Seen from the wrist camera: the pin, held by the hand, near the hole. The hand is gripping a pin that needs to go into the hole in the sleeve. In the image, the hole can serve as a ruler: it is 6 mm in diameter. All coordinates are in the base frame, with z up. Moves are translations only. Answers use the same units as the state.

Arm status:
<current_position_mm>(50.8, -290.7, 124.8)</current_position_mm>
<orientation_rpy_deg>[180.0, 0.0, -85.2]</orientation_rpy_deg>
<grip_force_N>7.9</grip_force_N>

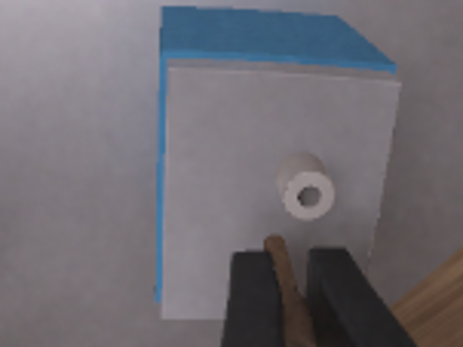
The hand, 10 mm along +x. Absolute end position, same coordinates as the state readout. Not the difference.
(60.8, -290.7, 124.8)
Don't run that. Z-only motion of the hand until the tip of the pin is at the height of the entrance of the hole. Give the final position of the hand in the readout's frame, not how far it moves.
(50.8, -290.7, 117.7)
